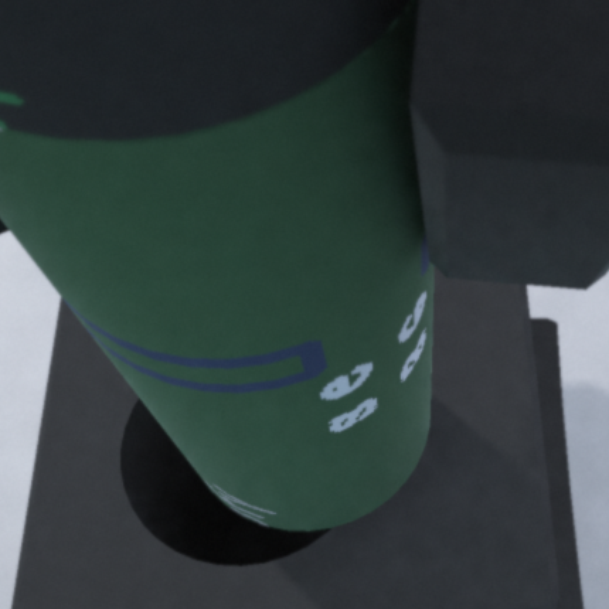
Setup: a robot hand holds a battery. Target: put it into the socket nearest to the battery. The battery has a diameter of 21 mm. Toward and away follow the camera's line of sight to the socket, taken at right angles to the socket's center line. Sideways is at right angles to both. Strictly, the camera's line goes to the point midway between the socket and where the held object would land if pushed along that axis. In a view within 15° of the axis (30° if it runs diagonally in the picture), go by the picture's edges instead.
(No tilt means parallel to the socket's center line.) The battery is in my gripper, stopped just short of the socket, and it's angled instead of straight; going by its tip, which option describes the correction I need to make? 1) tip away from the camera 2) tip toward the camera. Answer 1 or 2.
2
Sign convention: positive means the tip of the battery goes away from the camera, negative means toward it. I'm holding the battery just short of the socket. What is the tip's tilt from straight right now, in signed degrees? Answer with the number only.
2.9
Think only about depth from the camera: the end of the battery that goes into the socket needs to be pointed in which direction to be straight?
Toward the camera
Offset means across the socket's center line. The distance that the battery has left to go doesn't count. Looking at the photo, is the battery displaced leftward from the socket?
No
